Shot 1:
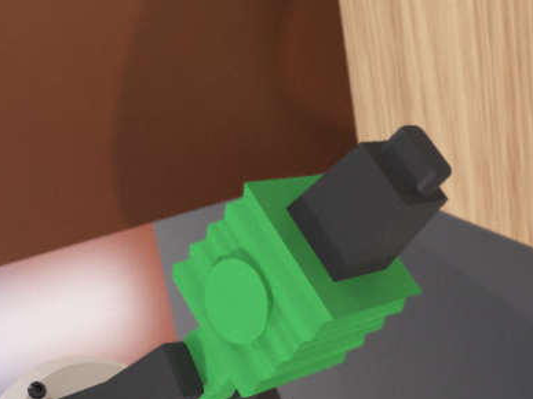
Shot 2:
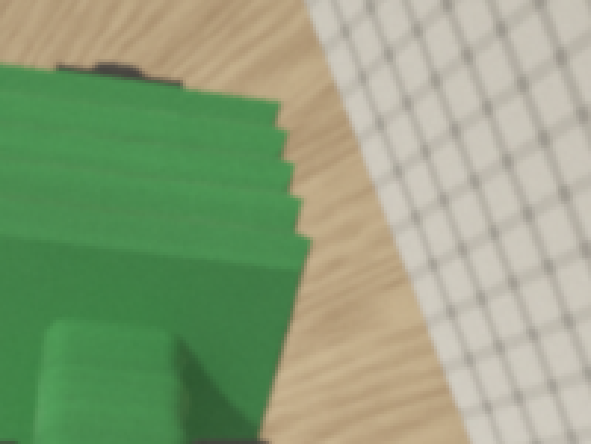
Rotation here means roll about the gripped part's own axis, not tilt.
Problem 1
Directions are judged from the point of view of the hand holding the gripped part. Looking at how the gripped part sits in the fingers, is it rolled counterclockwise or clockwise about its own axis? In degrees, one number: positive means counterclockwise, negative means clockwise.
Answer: -8.1
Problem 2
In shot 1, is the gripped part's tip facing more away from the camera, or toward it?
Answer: Toward
